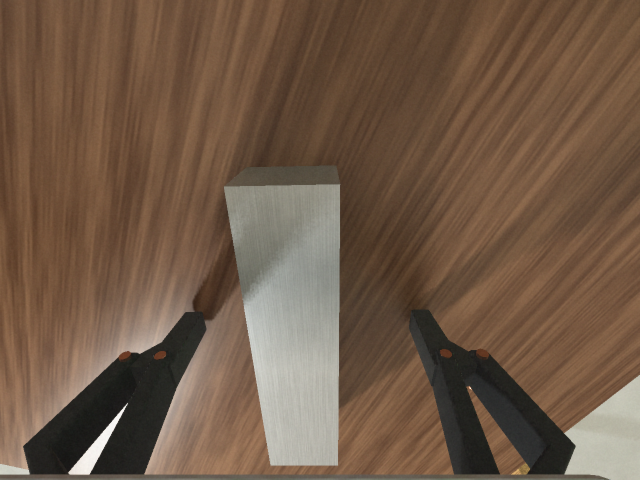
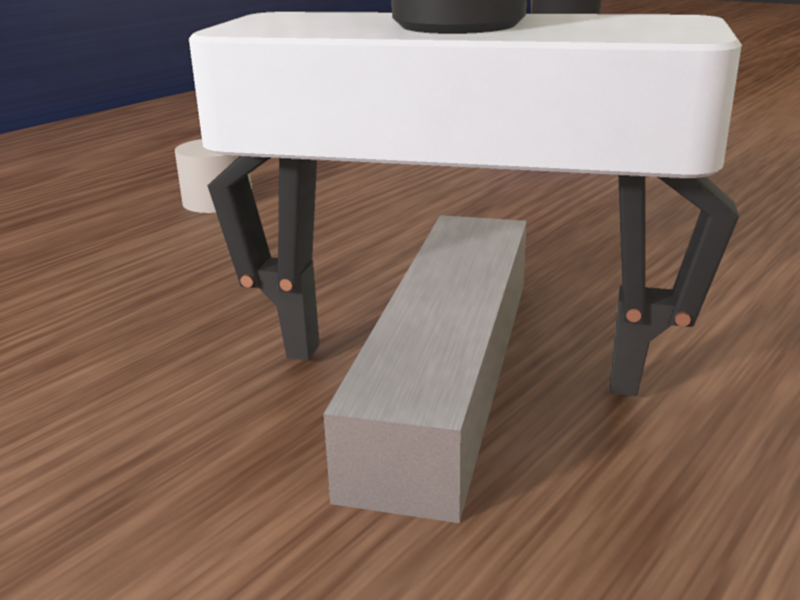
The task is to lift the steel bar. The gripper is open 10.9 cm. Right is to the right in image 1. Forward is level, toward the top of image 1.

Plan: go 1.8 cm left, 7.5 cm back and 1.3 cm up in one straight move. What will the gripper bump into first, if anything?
Nothing
